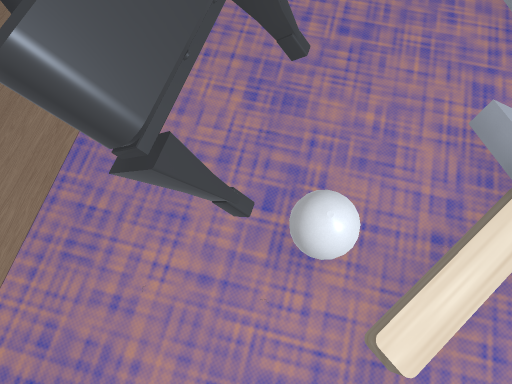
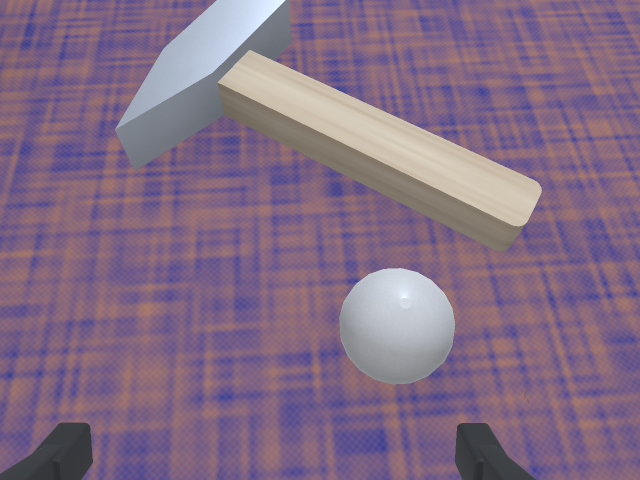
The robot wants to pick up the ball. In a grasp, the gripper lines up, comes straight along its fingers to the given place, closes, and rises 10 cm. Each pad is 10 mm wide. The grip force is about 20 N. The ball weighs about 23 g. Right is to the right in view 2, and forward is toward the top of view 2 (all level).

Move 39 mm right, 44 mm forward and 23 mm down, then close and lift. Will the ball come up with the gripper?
Yes
